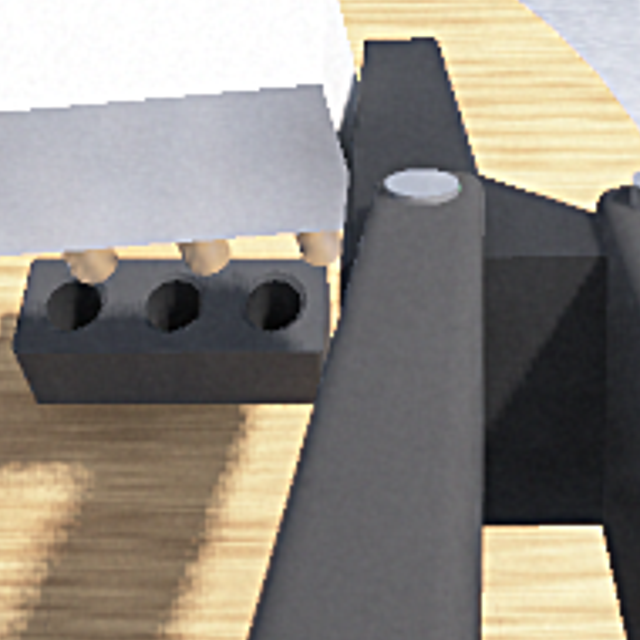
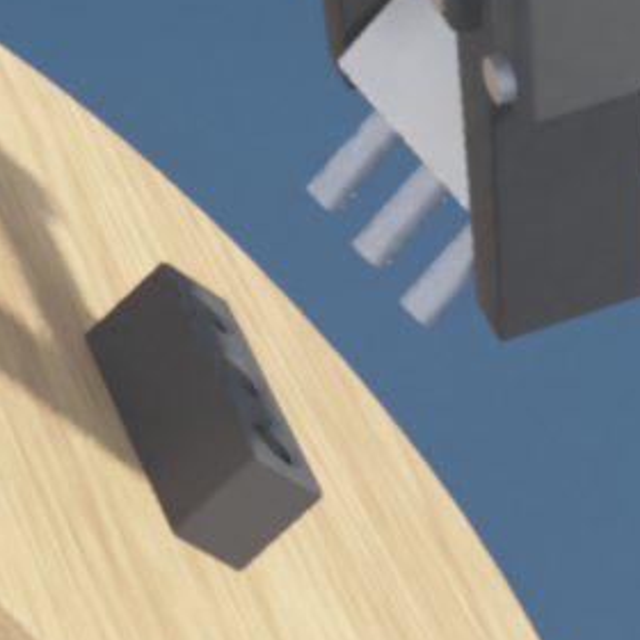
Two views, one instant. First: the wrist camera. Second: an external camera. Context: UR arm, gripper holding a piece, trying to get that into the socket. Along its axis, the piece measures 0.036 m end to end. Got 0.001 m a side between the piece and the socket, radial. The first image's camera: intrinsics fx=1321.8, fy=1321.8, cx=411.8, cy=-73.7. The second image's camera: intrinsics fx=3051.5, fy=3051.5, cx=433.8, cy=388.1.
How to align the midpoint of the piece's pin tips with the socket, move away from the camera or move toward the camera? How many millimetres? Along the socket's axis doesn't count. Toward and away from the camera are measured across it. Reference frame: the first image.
10 mm away

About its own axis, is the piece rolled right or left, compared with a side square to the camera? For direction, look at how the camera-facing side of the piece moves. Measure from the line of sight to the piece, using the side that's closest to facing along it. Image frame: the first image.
Left

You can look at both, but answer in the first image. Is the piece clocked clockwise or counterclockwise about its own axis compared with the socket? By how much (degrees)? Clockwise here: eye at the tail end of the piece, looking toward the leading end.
0.6 degrees counterclockwise

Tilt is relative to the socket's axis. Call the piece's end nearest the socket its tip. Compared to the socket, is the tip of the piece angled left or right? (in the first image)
Right.

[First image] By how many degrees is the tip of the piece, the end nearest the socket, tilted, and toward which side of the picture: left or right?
7.1° to the right

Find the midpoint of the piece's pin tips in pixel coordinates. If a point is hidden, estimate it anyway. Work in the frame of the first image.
[208, 254]

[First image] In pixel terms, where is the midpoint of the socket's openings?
[172, 302]

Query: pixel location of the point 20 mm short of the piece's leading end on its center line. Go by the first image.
[156, 143]

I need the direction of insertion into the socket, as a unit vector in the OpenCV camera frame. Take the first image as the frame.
[0.00, 0.70, 0.71]

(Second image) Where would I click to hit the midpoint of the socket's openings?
[242, 374]

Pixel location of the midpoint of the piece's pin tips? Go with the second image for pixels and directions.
[368, 256]

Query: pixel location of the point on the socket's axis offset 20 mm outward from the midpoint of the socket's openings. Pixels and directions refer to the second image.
[363, 262]

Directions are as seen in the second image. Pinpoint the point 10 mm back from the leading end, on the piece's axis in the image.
[426, 190]

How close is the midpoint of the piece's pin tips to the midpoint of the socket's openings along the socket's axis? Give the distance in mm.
23 mm

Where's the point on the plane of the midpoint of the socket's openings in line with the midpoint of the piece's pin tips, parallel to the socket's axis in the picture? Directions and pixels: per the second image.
[222, 391]

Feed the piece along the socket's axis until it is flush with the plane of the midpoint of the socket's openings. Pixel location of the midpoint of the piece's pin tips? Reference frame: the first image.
[231, 360]

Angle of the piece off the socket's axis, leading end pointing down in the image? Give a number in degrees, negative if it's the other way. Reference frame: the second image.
5.4
